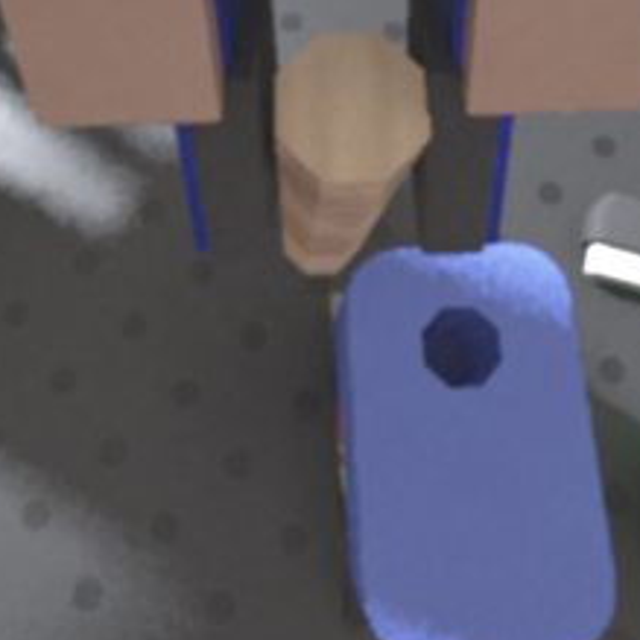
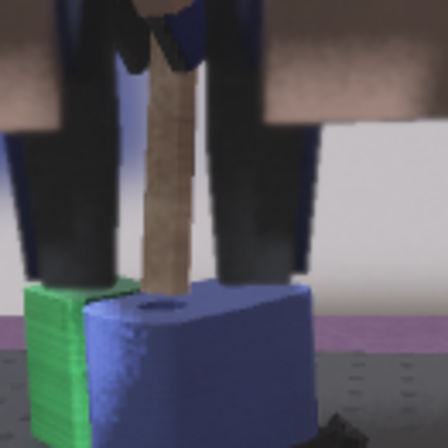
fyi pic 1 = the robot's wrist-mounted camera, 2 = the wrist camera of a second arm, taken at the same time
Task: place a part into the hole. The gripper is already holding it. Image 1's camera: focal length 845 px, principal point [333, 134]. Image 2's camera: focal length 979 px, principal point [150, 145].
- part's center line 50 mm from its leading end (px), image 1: [331, 193]
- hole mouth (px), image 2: [162, 305]
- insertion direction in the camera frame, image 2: [0.06, 1.00, 0.04]
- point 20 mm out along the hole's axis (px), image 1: [479, 331]
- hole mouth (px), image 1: [461, 346]
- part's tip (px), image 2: [165, 292]
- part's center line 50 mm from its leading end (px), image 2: [171, 130]
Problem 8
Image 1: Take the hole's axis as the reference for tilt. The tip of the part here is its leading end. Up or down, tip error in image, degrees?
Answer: Up 7.5°
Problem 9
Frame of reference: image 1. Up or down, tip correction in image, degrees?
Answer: Down 7.5°
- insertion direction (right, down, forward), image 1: [-0.03, 0.37, 0.93]
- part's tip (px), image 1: [320, 237]
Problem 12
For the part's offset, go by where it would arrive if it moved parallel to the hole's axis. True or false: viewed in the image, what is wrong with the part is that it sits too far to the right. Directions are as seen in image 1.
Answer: False
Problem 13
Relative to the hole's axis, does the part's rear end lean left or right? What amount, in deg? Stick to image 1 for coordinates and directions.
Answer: right, 1.2 deg
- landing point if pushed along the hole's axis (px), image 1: [319, 251]
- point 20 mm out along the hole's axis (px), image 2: [159, 248]
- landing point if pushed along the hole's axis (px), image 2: [167, 329]
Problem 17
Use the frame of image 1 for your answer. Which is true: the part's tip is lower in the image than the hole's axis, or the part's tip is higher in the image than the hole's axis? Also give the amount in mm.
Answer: higher, 20.2 mm
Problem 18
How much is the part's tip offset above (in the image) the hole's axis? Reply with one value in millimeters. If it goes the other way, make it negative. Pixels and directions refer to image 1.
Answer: 20.2
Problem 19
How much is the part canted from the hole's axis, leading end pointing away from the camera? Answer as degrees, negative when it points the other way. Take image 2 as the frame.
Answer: -5.4
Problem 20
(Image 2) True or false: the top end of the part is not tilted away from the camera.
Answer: False
